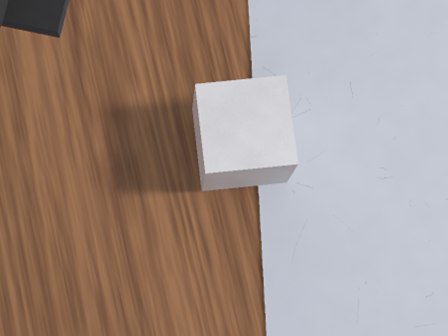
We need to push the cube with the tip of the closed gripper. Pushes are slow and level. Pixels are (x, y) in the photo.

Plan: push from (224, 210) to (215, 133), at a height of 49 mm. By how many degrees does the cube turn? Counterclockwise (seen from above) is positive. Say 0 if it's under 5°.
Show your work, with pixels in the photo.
In the photo, it goes mostly up.
The center of mass is at (242, 135). Projected to the push's height, it's at (245, 126).
The push's line passes left of the center of mass.
Pushing up, left of the center of mass, turns it clockwise.
Answer: -30
